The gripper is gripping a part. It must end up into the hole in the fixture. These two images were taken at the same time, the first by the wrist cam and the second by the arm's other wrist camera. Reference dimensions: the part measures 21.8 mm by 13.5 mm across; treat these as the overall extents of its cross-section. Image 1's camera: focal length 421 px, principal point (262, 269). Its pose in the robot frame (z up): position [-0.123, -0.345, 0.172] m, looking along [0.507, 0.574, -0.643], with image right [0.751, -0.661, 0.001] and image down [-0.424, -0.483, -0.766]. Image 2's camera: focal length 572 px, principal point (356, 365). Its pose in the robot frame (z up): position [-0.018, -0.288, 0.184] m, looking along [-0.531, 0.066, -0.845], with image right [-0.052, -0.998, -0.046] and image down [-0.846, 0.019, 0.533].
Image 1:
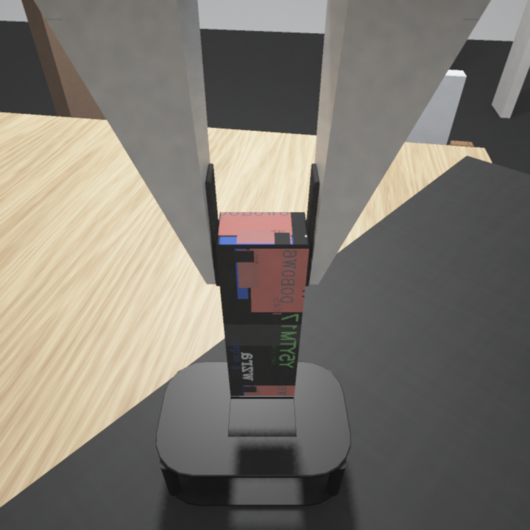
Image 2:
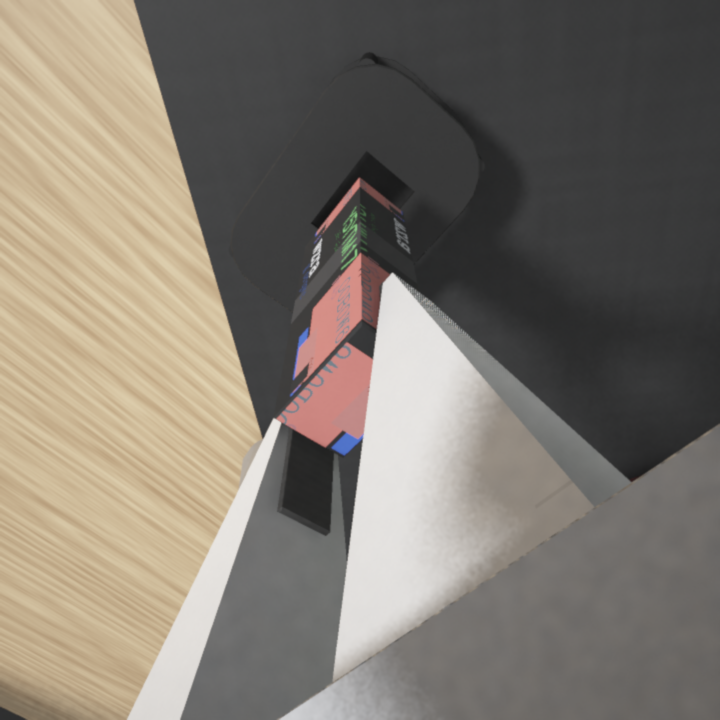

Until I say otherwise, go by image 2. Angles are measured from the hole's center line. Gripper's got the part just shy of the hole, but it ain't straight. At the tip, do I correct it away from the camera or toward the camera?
Away
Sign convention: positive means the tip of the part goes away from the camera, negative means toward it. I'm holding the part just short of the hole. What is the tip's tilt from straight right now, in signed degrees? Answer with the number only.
-2
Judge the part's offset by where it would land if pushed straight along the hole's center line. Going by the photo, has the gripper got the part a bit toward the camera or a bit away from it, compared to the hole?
A bit toward the camera, 0.8 mm.
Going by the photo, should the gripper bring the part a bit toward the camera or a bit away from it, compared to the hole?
A bit away from the camera, 0.8 mm.
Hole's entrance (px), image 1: (262, 415)
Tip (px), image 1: (262, 379)
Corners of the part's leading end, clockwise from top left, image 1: (232, 363), (292, 363), (294, 396), (230, 396)
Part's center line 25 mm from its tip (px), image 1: (262, 335)
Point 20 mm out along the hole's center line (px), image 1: (262, 385)
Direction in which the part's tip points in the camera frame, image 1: [0.00, 0.73, 0.69]
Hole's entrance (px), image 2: (361, 207)
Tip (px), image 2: (353, 229)
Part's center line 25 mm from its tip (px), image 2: (353, 273)
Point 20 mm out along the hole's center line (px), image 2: (358, 231)
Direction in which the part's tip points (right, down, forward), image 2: [0.00, -0.57, 0.82]
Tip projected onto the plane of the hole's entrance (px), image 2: (357, 204)
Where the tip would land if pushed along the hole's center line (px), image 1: (262, 412)
